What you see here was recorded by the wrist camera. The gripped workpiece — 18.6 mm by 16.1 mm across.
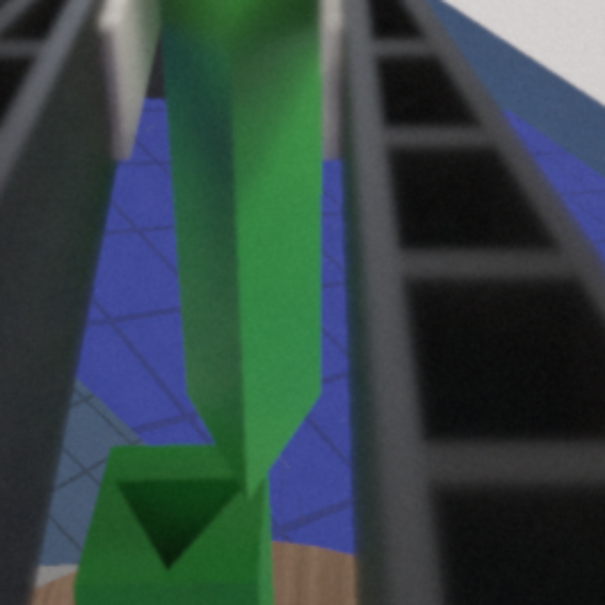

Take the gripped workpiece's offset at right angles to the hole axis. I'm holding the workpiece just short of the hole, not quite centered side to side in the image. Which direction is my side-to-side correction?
Leftward.

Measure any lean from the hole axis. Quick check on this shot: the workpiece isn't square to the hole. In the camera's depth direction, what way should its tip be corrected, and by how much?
Toward the camera, 15°

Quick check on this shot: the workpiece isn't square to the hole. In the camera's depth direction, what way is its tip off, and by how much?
Away from the camera, 15°

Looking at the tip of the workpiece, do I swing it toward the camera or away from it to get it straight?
Toward
